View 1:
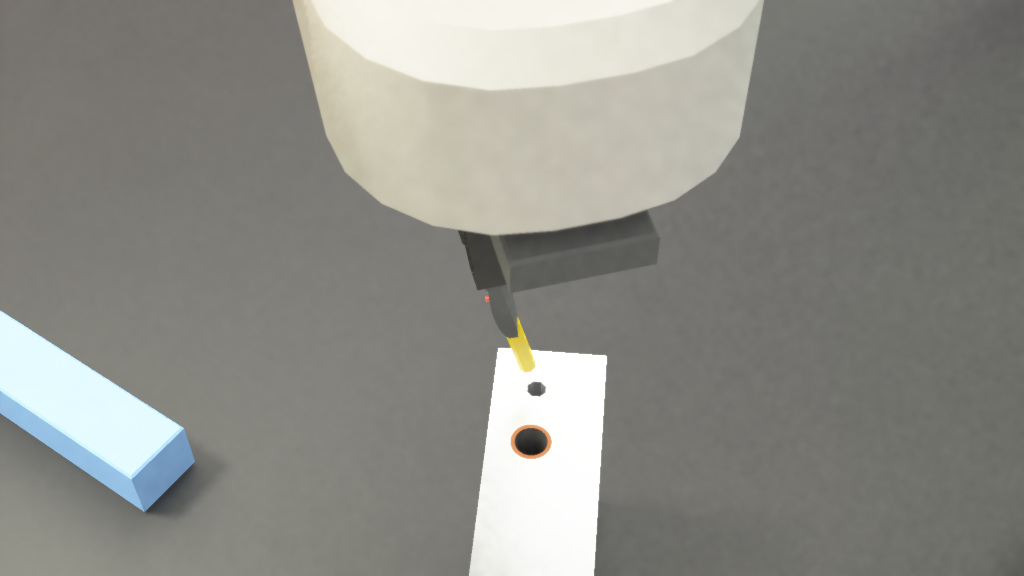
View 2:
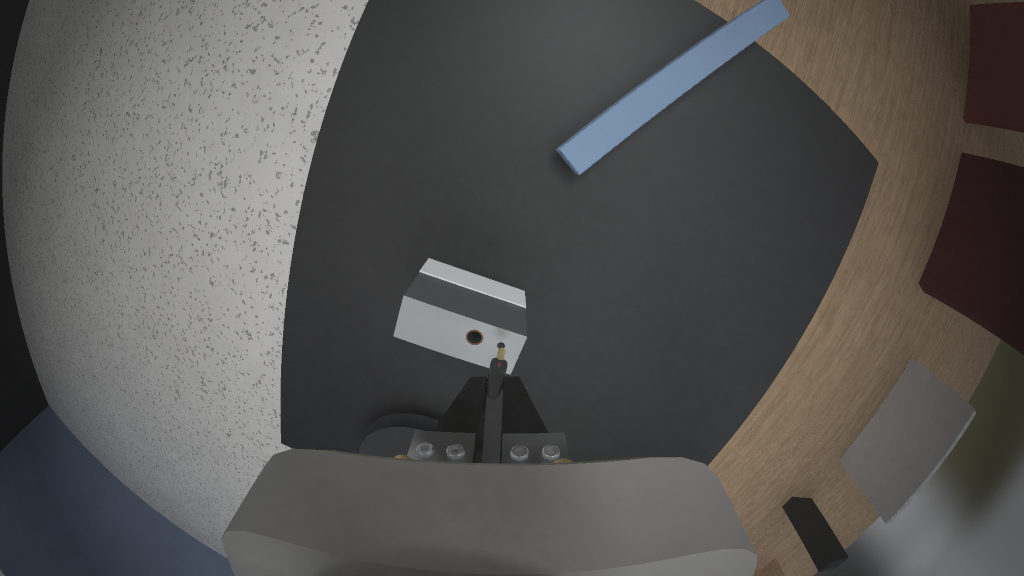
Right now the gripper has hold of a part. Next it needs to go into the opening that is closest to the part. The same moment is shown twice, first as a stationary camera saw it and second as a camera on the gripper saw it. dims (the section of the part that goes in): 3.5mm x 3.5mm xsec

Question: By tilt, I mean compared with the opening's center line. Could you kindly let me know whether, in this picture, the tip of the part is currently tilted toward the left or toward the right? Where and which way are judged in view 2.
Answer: The tip is tilted toward the right.
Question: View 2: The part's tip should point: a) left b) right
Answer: a
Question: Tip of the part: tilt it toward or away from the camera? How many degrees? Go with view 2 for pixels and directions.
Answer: Toward, 14°
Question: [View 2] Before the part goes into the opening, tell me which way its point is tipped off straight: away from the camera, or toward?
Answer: Away
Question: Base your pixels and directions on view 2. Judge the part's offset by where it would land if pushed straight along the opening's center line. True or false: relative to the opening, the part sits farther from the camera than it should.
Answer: False
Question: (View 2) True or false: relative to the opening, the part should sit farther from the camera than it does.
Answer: True
